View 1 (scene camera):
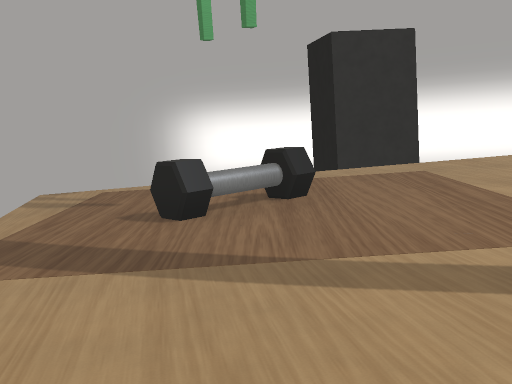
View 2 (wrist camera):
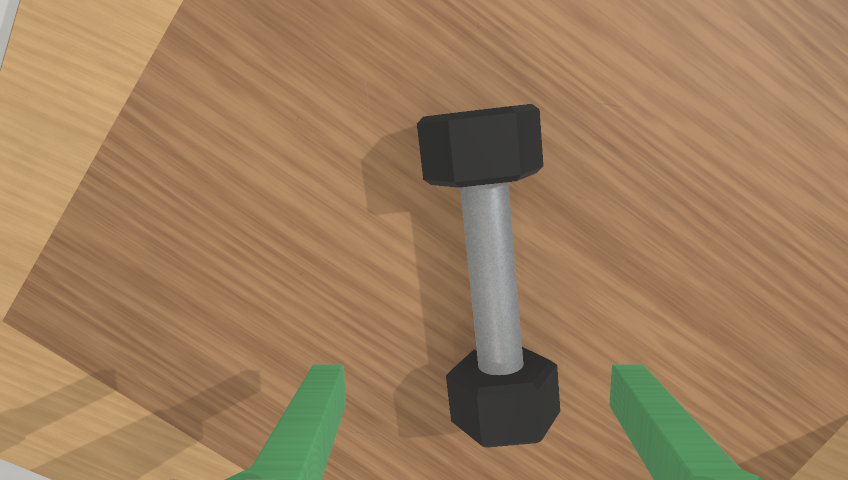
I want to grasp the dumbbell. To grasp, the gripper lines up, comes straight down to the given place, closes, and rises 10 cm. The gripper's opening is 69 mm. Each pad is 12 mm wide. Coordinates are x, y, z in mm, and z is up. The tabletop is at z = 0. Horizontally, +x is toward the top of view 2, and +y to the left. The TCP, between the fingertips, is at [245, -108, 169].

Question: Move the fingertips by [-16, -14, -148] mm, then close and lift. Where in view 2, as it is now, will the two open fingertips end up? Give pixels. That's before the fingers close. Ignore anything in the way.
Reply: [418, 281] and [549, 280]

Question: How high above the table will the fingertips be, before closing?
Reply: 21 mm

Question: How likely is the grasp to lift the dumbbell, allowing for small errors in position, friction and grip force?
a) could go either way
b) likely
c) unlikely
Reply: b

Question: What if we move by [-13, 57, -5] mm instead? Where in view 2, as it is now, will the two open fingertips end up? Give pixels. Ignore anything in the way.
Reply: [145, 418] and [392, 419]
